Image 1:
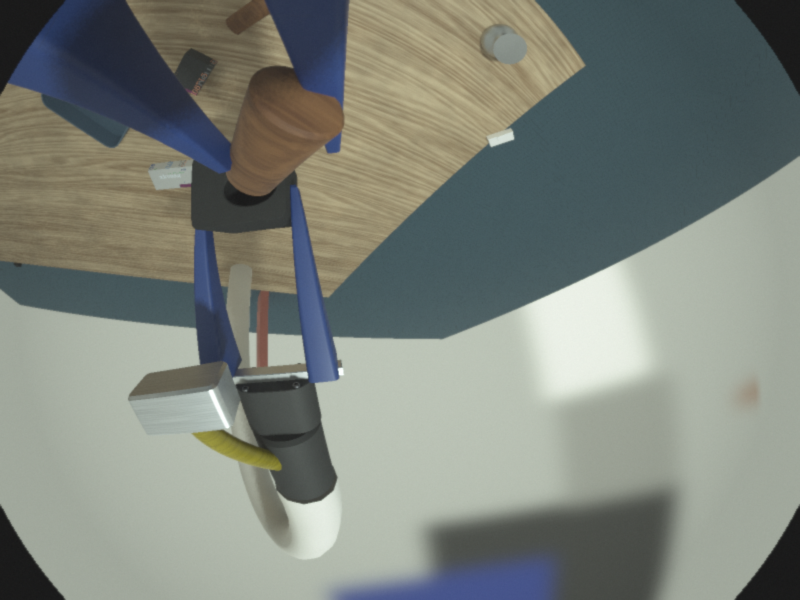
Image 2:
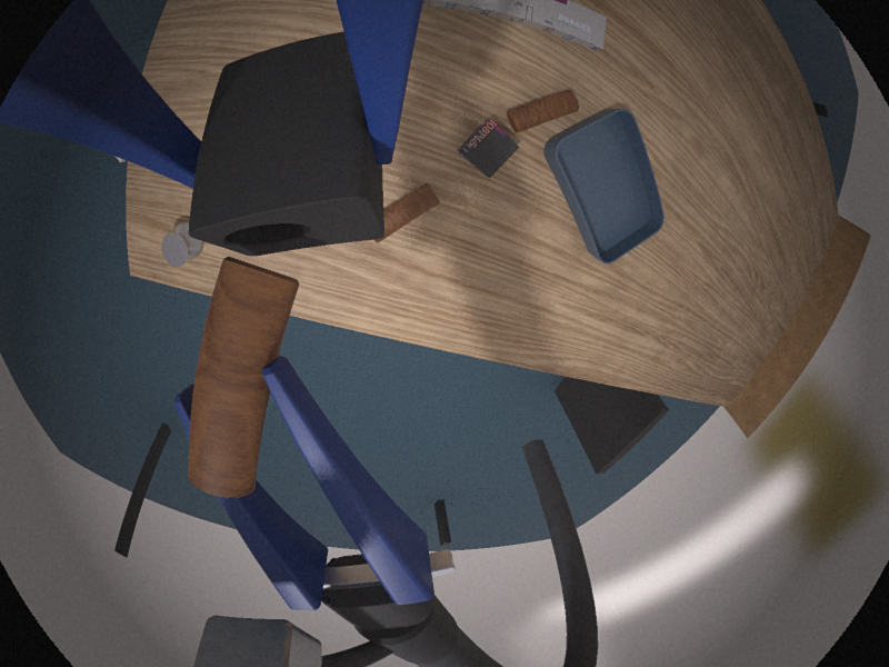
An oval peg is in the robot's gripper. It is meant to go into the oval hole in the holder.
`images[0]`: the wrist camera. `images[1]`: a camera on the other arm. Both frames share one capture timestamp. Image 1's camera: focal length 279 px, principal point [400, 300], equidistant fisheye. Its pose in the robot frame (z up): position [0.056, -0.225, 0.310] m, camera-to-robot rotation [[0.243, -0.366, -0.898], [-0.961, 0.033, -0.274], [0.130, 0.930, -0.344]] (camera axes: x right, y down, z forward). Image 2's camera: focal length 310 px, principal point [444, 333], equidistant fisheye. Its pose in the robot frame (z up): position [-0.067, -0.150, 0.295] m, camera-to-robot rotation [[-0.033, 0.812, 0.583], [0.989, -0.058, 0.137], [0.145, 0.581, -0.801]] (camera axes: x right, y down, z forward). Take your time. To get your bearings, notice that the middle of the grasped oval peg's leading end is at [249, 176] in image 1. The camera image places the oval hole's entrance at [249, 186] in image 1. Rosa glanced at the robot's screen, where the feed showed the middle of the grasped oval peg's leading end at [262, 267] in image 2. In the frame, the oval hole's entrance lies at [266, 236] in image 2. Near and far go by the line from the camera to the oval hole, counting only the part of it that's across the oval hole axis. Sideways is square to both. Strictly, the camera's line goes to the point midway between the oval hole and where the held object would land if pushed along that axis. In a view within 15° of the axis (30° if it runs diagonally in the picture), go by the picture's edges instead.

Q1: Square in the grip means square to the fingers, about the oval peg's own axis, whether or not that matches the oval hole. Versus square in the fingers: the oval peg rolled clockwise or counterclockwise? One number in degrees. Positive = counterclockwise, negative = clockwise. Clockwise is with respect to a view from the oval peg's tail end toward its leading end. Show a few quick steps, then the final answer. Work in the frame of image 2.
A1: Across its leading end, its midline runs from [228, 256] to [296, 279]
Square in the fingers, that would run from [235, 258] to [293, 278]
So it's rolled about 31° clockwise
Answer: -31
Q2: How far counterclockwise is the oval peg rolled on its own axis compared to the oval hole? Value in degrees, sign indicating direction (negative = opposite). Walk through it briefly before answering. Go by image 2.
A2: Across its leading end, its midline runs from [228, 256] to [296, 279]
Matched to the oval hole, that would run from [235, 258] to [293, 278]
So it's rolled about 30° clockwise
Answer: -30
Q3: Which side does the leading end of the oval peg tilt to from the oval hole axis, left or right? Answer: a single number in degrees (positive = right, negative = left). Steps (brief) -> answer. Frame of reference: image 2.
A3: Leading end at [262, 267]
50 mm back along its center line: [227, 421]
If it were straight, that would be at [281, 433]
The difference has a component of 53.3 px left
At about 2.97 px/mm, that's 53.3 / 2.97 = 17.9 mm
Its tail end leans asin(17.9 / 50) = 21° that way, so its leading end points right
Answer: +21
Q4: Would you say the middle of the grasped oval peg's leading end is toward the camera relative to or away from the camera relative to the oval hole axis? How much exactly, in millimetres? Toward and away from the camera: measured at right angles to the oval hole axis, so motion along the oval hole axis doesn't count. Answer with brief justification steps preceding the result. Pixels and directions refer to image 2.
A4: Image 2: leading end at [262, 267], oval hole at [266, 236]
Image 1: leading end at [249, 176], oval hole at [249, 186]
Let g be the gap along the axis, d the offset away from image 2's camera, and s the offset to the right in image 2
s ≈ -1.2 mm
In image 2 it looks 9.3 mm out along the axis: 0.96 g + 0.28 d = 9.3
In image 1 it looks -3.7 mm across the axis (down is positive): -0.98 d + 0.22 s = -3.7
Solving: g = 8.7 mm, d = 3.5 mm
Answer: 3.5 mm away
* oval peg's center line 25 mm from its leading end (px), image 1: [258, 161]
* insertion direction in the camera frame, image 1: [-0.25, -0.19, 0.95]
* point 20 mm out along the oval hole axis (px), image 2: [268, 304]
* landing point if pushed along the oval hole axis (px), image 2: [262, 239]
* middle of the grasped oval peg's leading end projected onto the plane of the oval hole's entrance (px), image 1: [254, 180]
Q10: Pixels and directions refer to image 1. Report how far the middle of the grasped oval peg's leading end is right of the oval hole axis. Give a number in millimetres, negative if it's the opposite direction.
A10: +2.6
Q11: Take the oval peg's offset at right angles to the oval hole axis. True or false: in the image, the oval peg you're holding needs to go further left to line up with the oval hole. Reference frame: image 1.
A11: True
